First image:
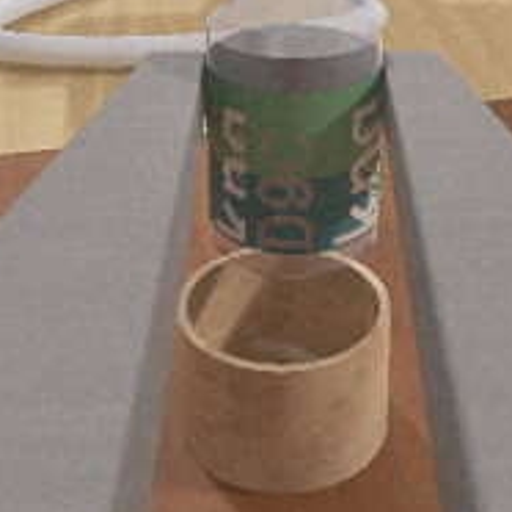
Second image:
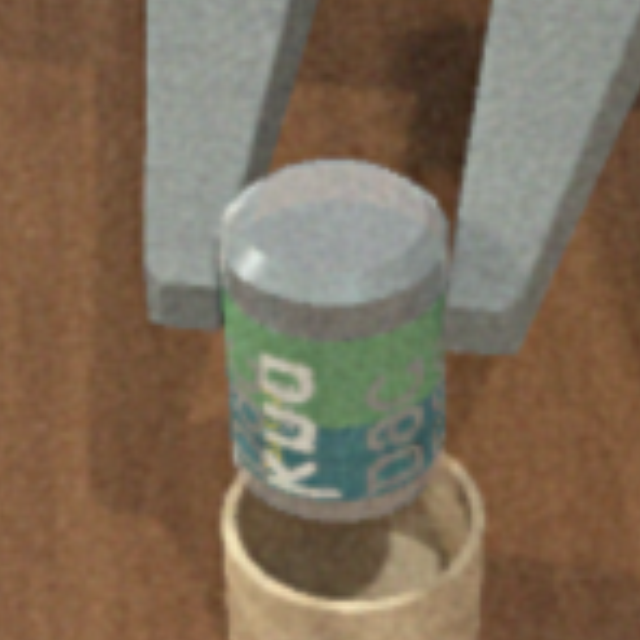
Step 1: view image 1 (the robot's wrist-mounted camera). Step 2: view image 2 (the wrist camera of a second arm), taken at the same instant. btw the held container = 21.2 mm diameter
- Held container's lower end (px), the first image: [293, 240]
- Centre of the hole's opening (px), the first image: [283, 302]
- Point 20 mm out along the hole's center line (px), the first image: [282, 160]
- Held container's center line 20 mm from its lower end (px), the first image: [294, 94]
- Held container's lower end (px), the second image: [339, 461]
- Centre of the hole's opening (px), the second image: [353, 515]
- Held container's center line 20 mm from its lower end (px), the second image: [335, 308]
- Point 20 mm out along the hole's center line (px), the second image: [352, 370]
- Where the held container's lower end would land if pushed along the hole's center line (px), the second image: [340, 520]
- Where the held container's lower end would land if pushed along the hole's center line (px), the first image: [293, 298]
